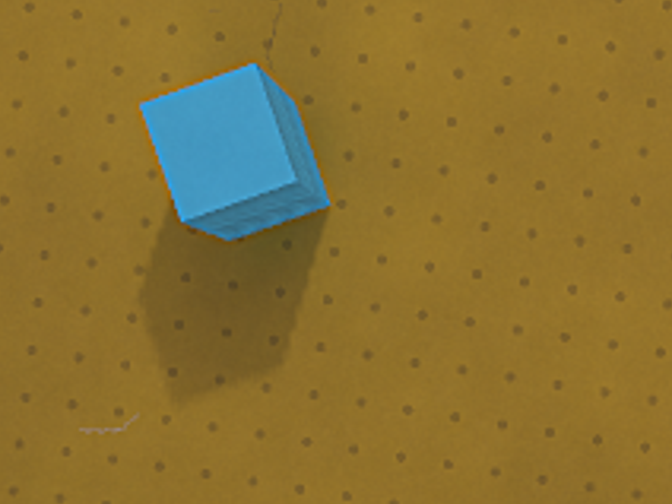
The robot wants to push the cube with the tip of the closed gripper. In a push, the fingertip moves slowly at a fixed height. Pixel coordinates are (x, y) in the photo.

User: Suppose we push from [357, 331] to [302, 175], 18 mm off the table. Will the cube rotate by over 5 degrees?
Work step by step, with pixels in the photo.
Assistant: In the photo, it goes mostly up.
The center of mass is at [241, 158]. Projected to the push's height, it's at [231, 151].
The push's line passes right of the center of mass.
Pushing up, right of the center of mass, turns it counterclockwise.
Answer: Yes.
